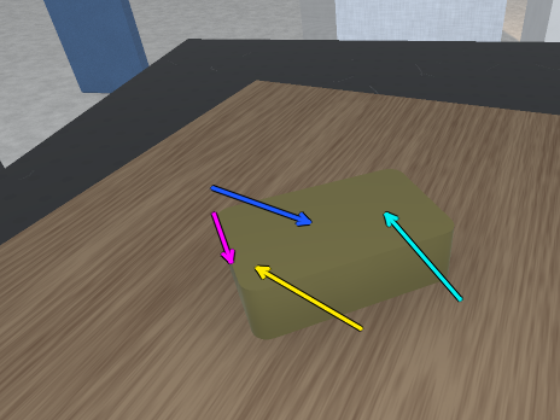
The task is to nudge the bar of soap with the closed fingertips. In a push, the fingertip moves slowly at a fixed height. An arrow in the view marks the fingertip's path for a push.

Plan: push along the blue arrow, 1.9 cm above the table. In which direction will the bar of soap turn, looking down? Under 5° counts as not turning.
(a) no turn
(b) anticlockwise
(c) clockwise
b
